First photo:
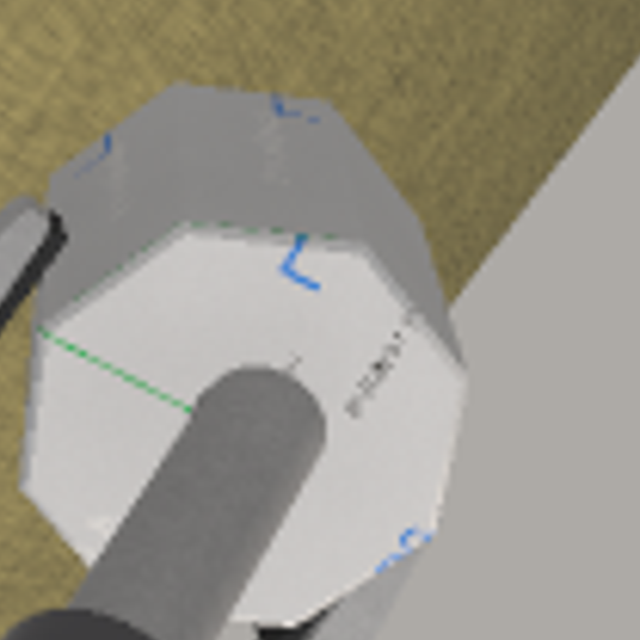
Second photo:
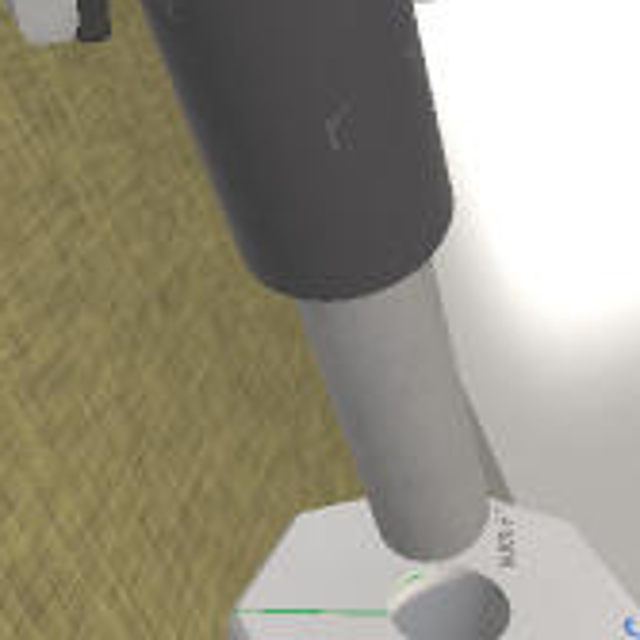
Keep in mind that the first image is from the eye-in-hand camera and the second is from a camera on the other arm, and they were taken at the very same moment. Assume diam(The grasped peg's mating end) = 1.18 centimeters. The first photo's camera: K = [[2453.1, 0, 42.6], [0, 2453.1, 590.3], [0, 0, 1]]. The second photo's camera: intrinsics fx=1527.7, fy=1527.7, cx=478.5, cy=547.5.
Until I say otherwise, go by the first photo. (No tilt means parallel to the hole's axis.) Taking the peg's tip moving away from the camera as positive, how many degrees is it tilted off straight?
-3°
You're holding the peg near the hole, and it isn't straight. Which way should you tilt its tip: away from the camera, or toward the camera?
away
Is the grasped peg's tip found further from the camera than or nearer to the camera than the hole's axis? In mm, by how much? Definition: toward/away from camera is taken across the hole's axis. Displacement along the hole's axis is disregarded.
5.1 mm nearer
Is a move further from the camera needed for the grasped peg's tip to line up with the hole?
Yes
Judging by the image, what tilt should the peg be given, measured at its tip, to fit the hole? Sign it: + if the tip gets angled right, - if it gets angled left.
-21°
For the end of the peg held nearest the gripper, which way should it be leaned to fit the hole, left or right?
right
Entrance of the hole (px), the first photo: (253, 432)
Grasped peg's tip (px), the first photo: (264, 423)
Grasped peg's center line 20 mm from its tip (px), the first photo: (194, 538)
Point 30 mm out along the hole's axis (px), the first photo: (271, 582)
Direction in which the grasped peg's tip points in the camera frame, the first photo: [0.37, -0.54, 0.76]
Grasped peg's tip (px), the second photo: (433, 512)
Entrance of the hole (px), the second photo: (449, 607)
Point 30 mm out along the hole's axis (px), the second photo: (478, 377)
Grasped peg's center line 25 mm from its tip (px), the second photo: (388, 364)
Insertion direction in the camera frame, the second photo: [-0.10, 0.73, 0.68]
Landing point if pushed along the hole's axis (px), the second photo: (426, 576)
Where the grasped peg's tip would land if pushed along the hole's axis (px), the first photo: (259, 382)
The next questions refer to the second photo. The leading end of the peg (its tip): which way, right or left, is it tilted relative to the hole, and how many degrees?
Right, 12°
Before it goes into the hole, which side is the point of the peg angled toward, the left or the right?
It's angled toward the right.
